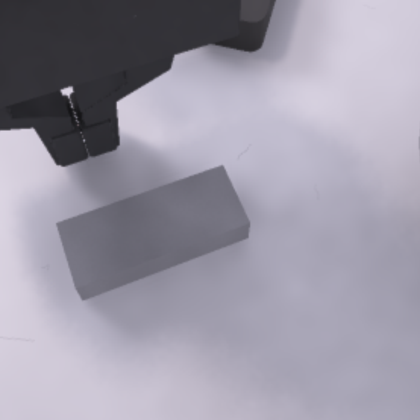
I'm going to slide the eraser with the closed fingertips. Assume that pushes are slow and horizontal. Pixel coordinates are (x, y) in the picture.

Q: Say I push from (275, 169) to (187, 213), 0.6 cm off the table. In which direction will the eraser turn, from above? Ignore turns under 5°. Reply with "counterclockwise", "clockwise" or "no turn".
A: no turn
